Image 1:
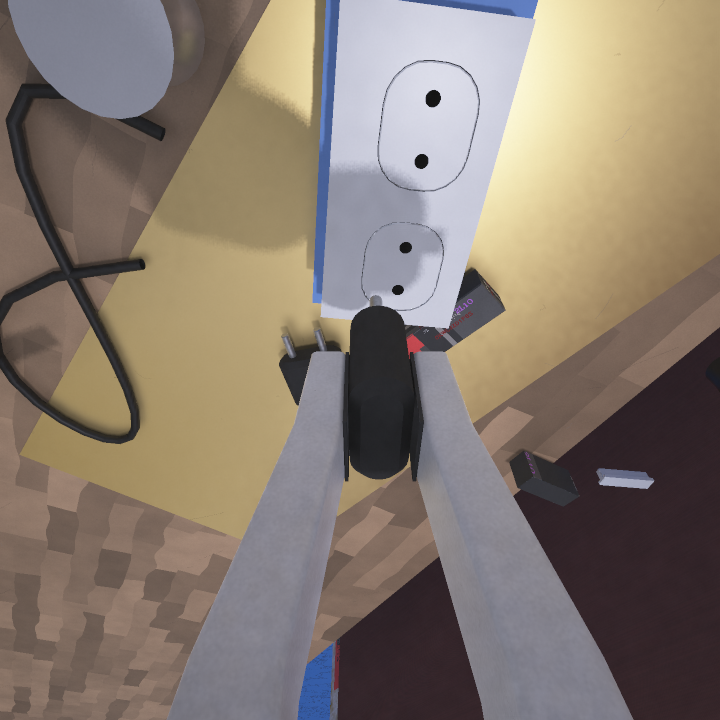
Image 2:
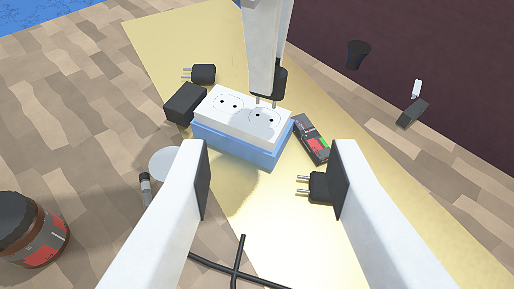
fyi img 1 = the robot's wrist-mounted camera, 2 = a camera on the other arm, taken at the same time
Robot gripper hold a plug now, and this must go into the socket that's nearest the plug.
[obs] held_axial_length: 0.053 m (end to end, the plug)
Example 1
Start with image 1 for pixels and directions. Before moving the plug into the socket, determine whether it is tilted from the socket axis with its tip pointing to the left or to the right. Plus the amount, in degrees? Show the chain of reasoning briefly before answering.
Tip at (375, 323)
50 mm back along its center line: (380, 431)
If it were straight, that would be at (380, 431)
The difference has a component of 0.0 px to the left
At about 3.81 px/mm, that's 0.0 / 3.81 = 0.0 mm
Its tail end leans asin(0.0 / 50) = 0° that way
So: 0 degrees

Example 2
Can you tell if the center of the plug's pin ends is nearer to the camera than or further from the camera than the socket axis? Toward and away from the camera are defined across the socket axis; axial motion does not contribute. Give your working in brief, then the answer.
Image 1: tip at (375, 323), socket at (401, 269)
Image 2: tip at (265, 105), socket at (264, 117)
Let g be the gap along the axis, d the offset away from image 1's camera, and s the offset to the right in image 1
s ≈ -11.9 mm
In image 1 it looks 16.6 mm out along the axis: 0.47 g + 0.88 d + 0.06 s = 16.6
In image 2 it looks 13.4 mm out along the axis: 0.66 g - 0.1 d + 0.74 s = 13.4
Solving: g = 33.9 mm, d = 1.6 mm
So: further

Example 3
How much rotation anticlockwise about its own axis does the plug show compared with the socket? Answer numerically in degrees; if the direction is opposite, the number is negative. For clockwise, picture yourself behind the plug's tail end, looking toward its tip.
6
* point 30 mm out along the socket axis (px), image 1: (407, 309)
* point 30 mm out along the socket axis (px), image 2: (265, 100)
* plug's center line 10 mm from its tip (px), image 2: (266, 99)
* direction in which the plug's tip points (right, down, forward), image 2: [-0.03, 0.58, 0.81]
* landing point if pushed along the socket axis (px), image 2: (263, 125)
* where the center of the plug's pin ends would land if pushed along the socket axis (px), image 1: (372, 276)

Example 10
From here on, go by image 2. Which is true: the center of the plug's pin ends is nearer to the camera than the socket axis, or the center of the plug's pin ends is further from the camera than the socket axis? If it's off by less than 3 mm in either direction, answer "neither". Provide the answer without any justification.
nearer

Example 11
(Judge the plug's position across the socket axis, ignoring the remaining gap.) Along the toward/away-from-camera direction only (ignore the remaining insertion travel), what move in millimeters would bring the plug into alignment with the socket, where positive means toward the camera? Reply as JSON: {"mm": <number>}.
{"mm": -12.0}
